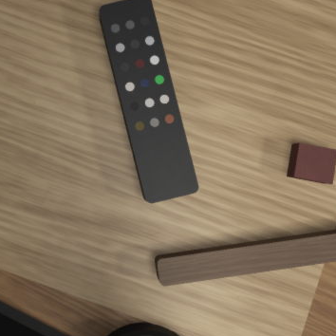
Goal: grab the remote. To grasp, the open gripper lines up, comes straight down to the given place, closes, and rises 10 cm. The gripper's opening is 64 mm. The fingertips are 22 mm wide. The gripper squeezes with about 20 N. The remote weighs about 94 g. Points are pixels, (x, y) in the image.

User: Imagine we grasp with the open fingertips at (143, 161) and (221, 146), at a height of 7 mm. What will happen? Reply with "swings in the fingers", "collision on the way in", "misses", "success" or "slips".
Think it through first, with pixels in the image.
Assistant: Way in: a finger hits the remote at (141, 147).
Answer: collision on the way in
